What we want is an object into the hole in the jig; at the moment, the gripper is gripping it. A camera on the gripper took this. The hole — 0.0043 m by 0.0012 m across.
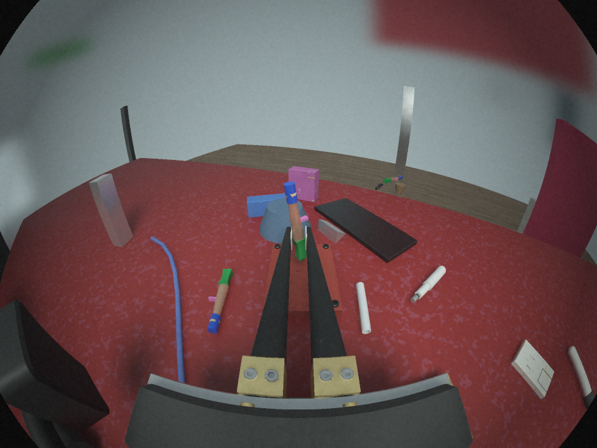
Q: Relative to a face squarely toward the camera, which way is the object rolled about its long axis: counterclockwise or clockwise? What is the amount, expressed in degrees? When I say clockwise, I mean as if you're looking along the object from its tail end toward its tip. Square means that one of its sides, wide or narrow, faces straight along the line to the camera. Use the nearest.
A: Hard to tell from this view: probably between 30° clockwise and 42° counterclockwise. I'd look again from closer, or from another side.

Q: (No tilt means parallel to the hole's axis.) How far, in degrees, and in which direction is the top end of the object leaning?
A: 8° to the left

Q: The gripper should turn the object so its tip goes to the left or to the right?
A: So the tip goes to the left.

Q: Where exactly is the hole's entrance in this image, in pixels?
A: (298, 270)

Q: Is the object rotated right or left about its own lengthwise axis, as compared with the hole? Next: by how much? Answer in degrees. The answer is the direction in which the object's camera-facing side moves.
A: Unclear from this view: probably between 14° right and 86° right. A closer look or another angle would help.

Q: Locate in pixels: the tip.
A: (302, 260)

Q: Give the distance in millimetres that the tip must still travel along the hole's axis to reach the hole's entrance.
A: 11.5 mm

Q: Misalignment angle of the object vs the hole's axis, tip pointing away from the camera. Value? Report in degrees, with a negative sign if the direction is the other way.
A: -1

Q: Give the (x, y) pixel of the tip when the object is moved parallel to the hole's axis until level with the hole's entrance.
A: (302, 269)

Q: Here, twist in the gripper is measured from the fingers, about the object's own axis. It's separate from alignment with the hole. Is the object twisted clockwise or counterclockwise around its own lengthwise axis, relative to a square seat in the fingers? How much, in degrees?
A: Hard to tell from this view: probably between 4° counterclockwise and 76° counterclockwise. I'd look again from closer, or from another side.

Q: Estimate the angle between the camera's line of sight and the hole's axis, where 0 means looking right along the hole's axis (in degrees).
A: 46°

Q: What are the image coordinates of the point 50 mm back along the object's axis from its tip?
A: (293, 206)
